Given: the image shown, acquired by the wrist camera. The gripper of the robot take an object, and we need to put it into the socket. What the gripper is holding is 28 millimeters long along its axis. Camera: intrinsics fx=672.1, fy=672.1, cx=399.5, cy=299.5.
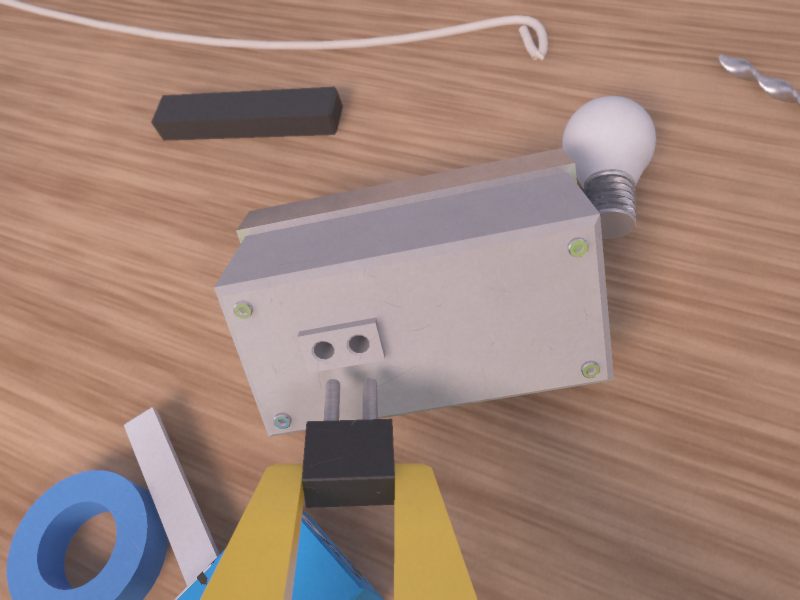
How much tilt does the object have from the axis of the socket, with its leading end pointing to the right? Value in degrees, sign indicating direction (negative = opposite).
-5

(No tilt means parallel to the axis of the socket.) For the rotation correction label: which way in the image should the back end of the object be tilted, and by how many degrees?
Left, 5°

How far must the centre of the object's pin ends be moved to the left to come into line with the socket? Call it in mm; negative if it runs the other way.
+3.4

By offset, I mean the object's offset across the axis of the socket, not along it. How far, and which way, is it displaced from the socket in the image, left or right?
3.4 mm right

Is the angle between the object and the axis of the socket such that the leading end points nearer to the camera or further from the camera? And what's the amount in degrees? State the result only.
Nearer, 13°

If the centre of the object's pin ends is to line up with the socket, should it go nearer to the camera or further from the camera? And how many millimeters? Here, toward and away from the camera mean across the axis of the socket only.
Nearer, 5.9 mm

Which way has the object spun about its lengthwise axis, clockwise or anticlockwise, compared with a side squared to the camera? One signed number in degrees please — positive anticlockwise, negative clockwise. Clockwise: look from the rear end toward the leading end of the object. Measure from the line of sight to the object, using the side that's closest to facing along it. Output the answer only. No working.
+3

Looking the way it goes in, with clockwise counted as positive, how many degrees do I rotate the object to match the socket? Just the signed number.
-12

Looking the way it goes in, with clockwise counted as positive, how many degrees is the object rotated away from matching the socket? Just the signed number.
+12
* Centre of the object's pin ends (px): (351,383)
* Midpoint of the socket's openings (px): (341,348)
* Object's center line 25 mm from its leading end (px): (349,479)
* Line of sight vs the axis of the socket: 31°
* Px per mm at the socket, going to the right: 4.6
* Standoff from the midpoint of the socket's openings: 4.2 mm
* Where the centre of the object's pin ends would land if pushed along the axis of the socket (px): (352,373)
